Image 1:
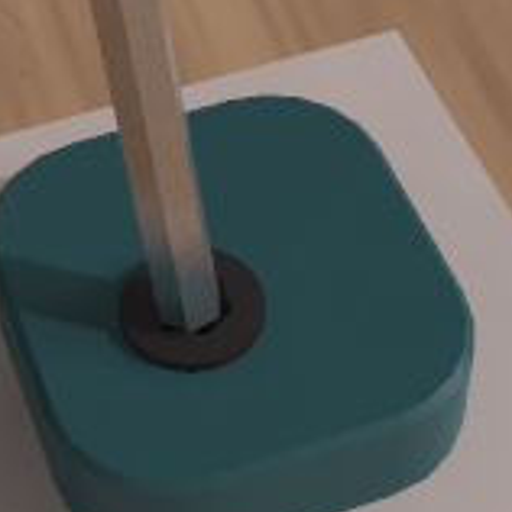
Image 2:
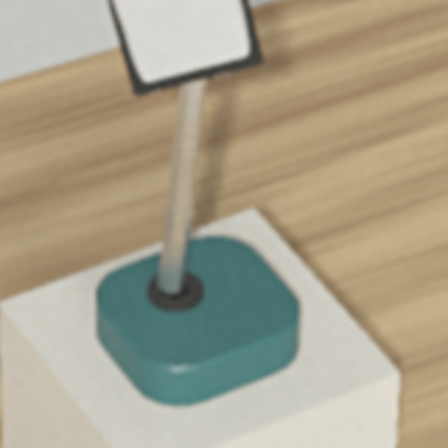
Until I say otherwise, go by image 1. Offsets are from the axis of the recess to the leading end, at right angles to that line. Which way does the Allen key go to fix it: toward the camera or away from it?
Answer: Away from the camera, 1.0 mm.

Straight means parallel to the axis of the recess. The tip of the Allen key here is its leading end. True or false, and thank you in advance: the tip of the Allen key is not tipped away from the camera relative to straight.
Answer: True

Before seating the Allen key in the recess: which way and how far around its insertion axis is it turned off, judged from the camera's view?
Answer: clockwise 21°

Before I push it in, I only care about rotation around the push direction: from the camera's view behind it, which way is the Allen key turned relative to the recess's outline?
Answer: Clockwise

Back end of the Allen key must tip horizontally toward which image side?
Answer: Right
